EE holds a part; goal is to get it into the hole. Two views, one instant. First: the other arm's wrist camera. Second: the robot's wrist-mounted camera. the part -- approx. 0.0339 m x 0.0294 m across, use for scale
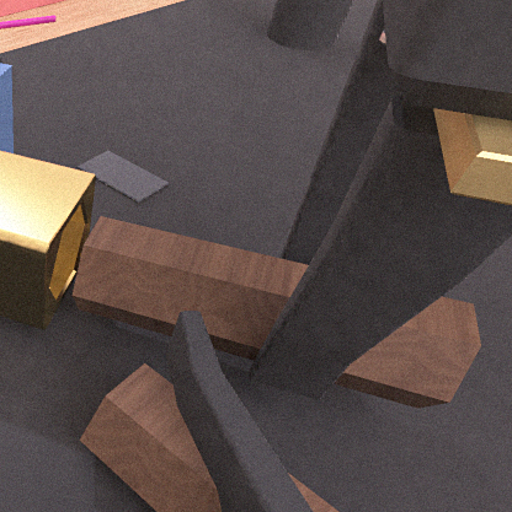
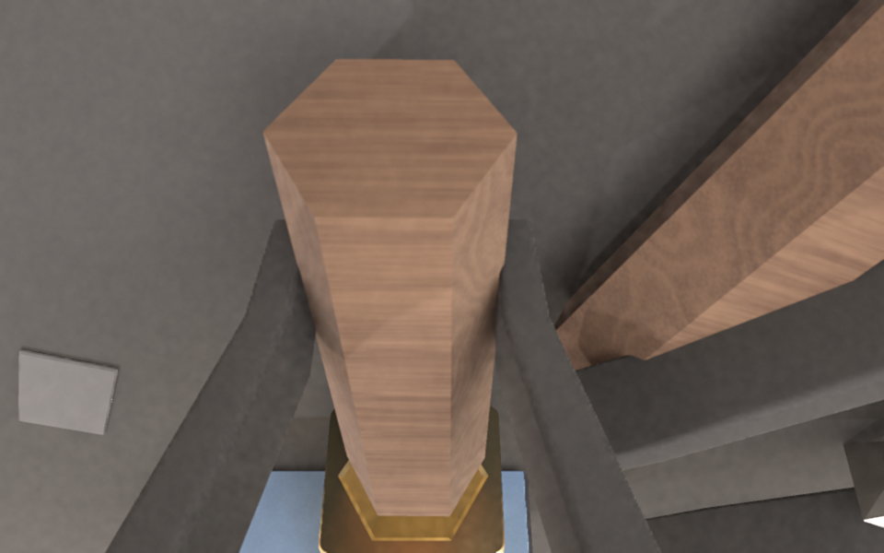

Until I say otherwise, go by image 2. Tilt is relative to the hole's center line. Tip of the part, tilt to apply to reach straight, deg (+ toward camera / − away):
2°
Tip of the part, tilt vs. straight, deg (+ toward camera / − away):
-2°
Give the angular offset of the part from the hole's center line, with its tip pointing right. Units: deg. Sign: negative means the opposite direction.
0
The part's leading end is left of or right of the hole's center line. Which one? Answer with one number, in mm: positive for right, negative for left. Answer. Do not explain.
1
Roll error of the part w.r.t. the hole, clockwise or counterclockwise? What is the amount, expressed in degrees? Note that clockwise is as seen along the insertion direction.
Clockwise, 1°
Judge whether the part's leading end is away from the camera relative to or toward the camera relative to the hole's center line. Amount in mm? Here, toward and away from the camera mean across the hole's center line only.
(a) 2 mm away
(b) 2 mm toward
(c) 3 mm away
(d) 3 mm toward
a
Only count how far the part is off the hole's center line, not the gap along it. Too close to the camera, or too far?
Too far.
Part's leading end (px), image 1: [89, 264]
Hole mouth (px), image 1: [70, 253]
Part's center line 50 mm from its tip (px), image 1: [234, 302]
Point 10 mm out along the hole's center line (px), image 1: [96, 261]
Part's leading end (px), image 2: [415, 456]
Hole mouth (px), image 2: [413, 475]
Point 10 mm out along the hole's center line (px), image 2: [412, 459]
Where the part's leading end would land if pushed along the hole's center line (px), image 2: [416, 469]
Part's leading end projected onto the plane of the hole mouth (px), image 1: [68, 258]
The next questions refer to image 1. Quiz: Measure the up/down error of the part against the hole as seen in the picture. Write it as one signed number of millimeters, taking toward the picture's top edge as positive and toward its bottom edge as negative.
-2 mm
